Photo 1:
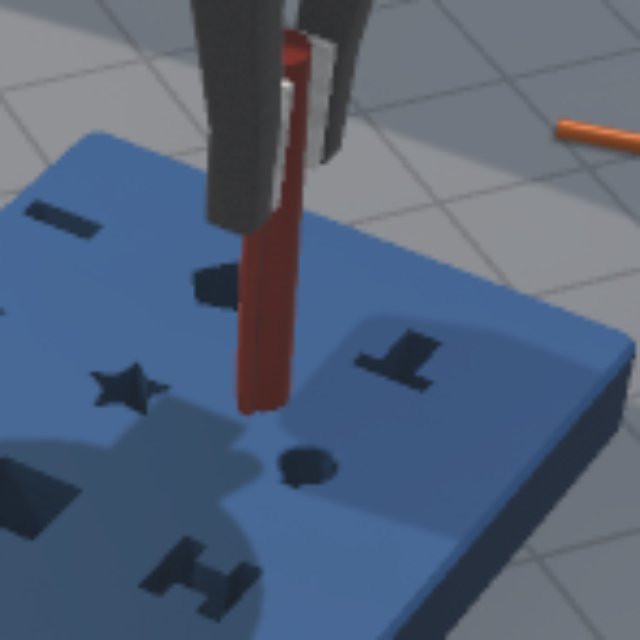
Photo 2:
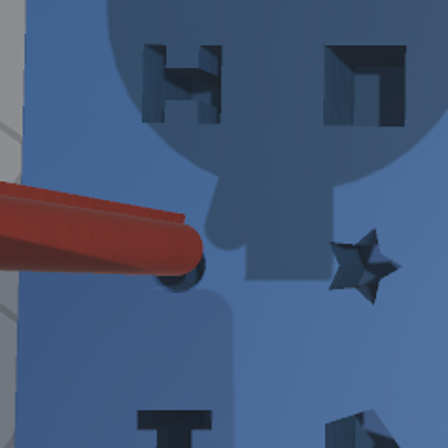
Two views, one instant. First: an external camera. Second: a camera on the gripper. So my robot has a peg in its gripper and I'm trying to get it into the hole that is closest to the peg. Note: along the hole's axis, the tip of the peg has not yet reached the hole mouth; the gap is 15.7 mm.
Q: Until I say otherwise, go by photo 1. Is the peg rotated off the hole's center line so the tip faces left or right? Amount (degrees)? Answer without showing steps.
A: Right, 2.3°
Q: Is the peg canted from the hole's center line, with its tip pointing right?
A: Yes
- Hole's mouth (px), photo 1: [307, 463]
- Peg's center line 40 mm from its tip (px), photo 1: [271, 229]
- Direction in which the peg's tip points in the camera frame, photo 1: [0.04, 0.64, 0.77]
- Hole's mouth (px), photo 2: [178, 264]
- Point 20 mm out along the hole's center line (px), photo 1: [317, 383]
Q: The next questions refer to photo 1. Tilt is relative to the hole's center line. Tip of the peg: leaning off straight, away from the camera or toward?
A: Away
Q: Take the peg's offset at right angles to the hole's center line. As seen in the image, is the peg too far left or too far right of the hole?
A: Too far left
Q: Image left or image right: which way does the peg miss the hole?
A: Image left
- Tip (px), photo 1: [262, 393]
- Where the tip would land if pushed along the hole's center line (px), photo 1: [255, 455]
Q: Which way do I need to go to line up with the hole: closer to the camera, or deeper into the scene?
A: Closer to the camera.
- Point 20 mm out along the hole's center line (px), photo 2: [112, 267]
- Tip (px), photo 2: [176, 249]
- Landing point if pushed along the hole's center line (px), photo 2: [221, 249]
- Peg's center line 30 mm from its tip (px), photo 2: [55, 238]
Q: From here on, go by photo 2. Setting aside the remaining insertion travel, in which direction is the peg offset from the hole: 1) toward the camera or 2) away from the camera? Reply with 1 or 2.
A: 1
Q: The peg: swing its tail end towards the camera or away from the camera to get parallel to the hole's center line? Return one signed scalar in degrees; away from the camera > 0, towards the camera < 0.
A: 0.9
